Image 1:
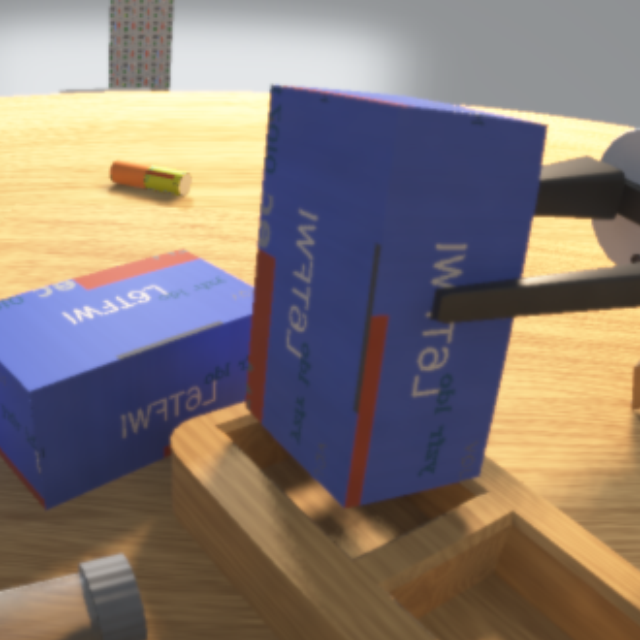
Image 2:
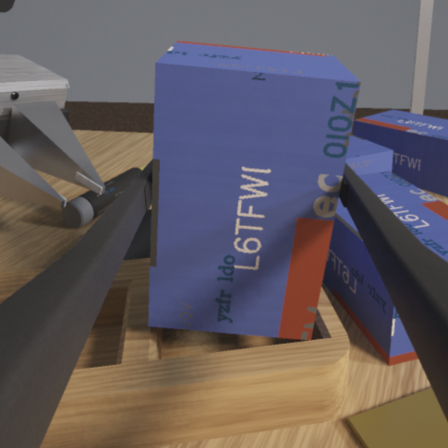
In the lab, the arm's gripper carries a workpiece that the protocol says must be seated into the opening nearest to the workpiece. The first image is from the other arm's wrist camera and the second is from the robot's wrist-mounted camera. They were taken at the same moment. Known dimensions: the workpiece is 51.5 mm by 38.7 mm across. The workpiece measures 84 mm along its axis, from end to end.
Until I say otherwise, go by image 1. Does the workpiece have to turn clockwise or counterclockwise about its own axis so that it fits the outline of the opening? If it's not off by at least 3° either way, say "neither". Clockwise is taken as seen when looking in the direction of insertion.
counterclockwise
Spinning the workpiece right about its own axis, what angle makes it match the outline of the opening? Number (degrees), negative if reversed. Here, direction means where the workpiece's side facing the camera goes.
9
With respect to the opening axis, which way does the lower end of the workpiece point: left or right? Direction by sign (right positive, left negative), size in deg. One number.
1
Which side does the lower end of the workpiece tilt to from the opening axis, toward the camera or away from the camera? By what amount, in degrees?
toward, 8°
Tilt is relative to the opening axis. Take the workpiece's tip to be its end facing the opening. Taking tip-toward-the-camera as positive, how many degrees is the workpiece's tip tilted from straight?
8 degrees
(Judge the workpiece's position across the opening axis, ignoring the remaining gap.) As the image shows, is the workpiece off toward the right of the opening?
Yes
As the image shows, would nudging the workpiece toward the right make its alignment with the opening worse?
Yes
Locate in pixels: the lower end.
x=357, y=440
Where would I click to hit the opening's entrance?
x=349, y=458
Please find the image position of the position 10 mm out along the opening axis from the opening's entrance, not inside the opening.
x=354, y=426
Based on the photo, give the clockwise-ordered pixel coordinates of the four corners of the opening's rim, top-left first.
x=224, y=427, x=345, y=387, x=479, y=490, x=354, y=552
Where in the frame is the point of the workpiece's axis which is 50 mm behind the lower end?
x=384, y=246
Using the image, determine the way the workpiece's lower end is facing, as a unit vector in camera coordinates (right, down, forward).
[-0.09, 0.90, 0.43]
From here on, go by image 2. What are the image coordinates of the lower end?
x=231, y=292
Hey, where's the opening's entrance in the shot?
x=233, y=304
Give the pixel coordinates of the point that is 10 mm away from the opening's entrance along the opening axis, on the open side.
x=232, y=280
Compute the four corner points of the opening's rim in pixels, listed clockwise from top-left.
x=158, y=279, x=291, y=265, x=323, y=334, x=155, y=355
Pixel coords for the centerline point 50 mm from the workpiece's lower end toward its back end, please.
x=245, y=164
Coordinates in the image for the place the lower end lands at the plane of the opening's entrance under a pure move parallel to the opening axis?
x=232, y=306
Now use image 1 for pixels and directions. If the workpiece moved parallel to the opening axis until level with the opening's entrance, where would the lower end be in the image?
x=354, y=458
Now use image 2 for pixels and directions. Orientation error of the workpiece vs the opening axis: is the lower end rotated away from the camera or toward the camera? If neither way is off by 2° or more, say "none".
away
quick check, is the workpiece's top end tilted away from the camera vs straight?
no
